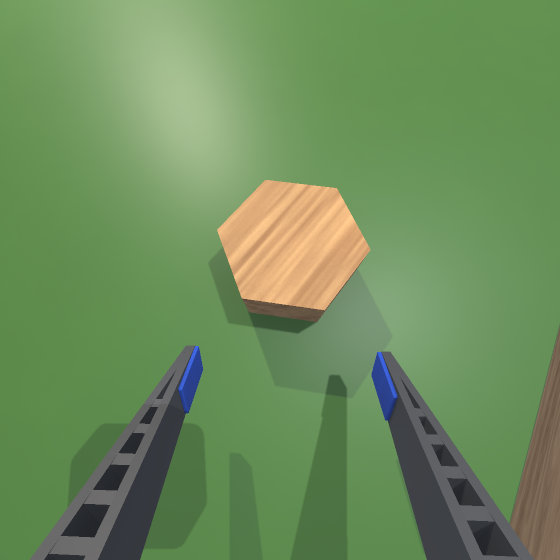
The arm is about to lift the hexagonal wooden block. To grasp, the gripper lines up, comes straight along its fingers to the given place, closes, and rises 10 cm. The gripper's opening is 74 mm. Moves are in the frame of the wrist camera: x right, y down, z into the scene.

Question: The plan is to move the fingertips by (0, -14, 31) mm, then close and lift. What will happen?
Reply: A finger catches its edge, and pushes it aside.
